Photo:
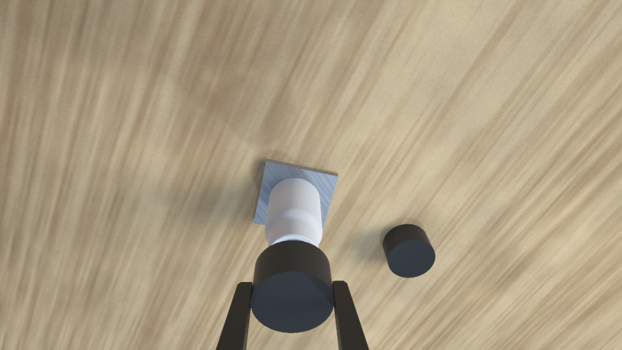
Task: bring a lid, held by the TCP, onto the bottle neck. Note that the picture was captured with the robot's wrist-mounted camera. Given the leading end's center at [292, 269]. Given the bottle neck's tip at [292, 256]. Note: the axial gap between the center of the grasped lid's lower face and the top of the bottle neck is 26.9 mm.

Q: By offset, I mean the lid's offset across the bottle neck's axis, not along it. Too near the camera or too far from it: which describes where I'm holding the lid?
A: Too near the camera.

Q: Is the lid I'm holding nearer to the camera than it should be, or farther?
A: It's nearer than it should be.

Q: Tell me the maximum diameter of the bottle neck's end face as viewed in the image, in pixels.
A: 50 px

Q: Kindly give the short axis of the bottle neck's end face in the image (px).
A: 40 px

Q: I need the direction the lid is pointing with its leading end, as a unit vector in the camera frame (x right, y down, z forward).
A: [-0.04, -0.47, 0.88]

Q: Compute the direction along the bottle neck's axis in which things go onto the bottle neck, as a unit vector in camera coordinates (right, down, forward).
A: [-0.02, -0.45, 0.89]

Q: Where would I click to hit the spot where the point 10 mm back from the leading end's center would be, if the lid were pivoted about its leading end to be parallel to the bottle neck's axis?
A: [291, 291]

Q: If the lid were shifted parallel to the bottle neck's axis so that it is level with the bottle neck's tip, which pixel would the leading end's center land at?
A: [293, 223]
